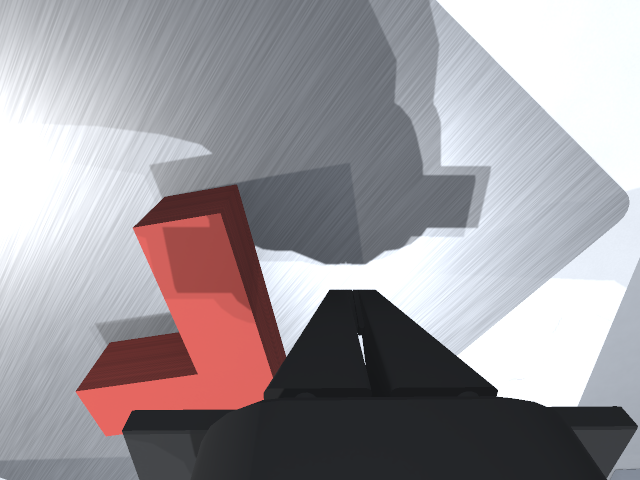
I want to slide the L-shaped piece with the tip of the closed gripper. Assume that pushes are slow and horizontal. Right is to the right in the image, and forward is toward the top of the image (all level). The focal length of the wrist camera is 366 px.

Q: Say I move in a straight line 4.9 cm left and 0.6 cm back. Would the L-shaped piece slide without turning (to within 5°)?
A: No
